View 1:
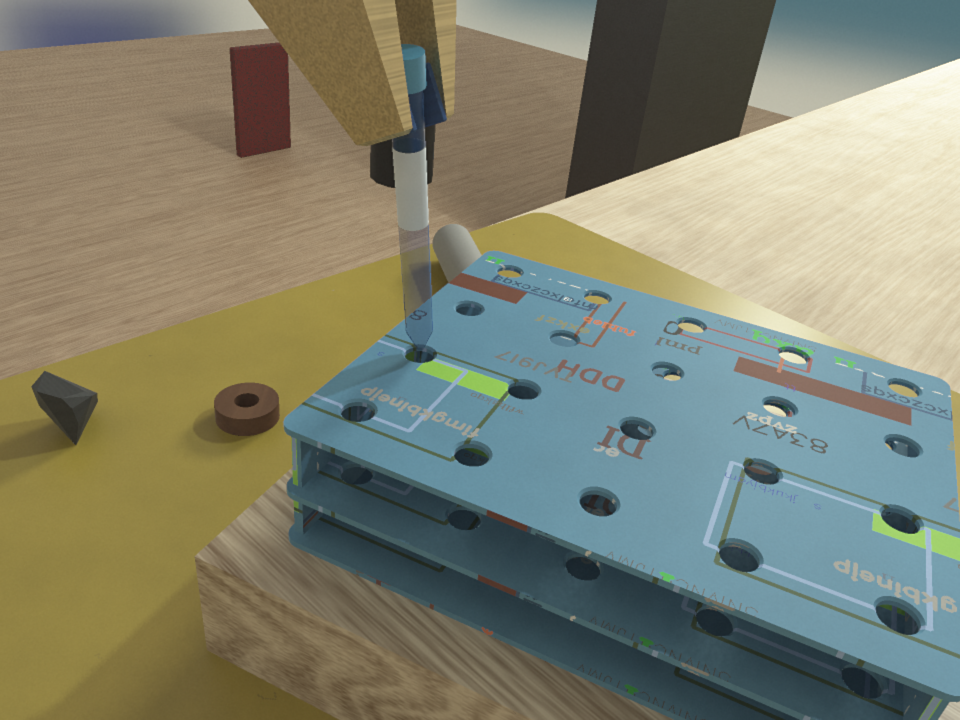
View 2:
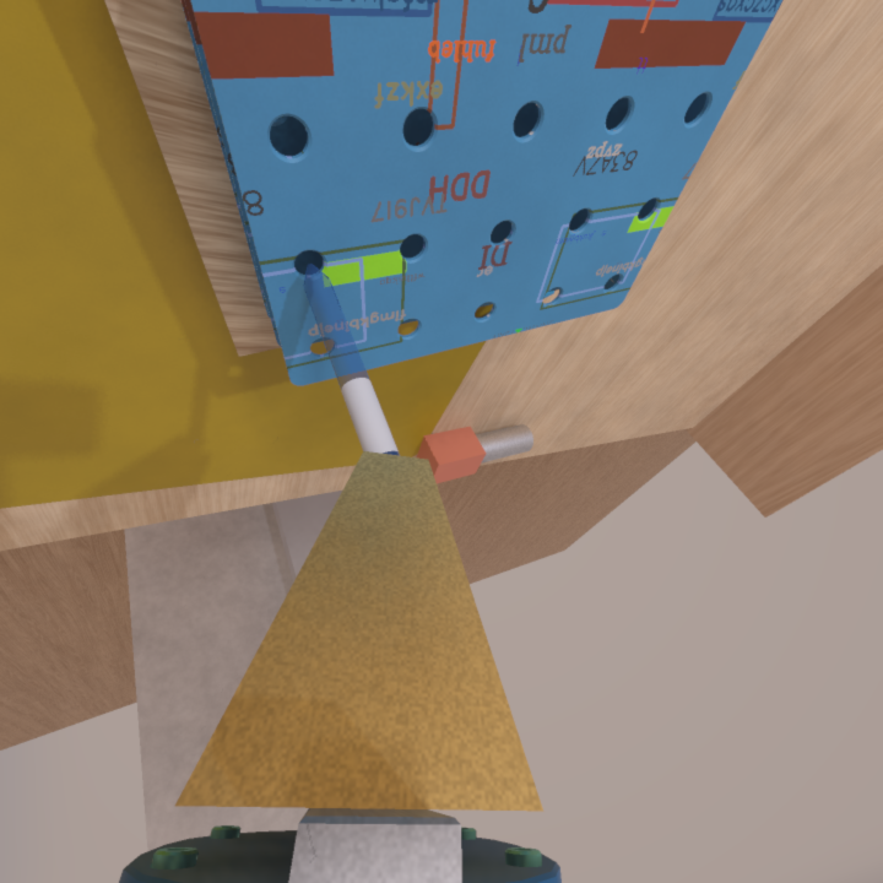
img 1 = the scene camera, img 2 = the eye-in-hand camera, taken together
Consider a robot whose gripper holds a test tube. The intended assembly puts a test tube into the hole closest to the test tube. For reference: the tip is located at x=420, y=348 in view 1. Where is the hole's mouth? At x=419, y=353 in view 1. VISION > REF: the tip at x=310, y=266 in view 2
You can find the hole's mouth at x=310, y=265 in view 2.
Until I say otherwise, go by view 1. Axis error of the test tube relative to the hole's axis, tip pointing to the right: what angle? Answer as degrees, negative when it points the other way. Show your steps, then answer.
Tip at x=420, y=348
50 mm back along its center line: x=412, y=205
If it were straight, that would be at x=430, y=192
The difference has a component of 17.4 px to the left
At about 3.75 px/mm, that's 17.4 / 3.75 = 4.6 mm
Its tail end leans asin(4.6 / 50) = 5° that way, so its tip points to the right
Final answer: 5
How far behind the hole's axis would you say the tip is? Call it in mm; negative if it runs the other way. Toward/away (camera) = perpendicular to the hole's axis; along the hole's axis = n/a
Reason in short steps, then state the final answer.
View 1: tip at x=420, y=348, hole at x=419, y=353
View 2: tip at x=310, y=266, hole at x=310, y=265
Let g be the gap along the axis, d the offset away from view 1's camera, and s the offset to the right in view 1
s ≈ 0.1 mm
In view 1 it looks 1.6 mm out along the axis: 0.85 g + 0.53 d = 1.6
In view 2 it looks 0.3 mm out along the axis: 0.57 g - 0.8 d - 0.18 s = 0.3
Solving: g = 1.5 mm, d = 0.7 mm
Final answer: 0.7
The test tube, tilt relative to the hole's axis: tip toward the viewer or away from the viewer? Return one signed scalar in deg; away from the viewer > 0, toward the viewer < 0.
9
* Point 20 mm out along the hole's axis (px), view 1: x=423, y=295
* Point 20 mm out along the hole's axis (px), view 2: x=328, y=305
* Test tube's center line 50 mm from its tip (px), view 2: x=362, y=403
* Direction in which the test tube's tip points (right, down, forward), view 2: [-0.38, -0.86, 0.33]
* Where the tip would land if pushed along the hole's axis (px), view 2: x=309, y=263
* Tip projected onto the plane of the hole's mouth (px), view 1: x=420, y=352
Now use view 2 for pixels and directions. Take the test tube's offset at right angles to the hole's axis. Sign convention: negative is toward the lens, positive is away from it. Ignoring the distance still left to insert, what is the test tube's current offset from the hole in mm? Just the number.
-0.7
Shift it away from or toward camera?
Away
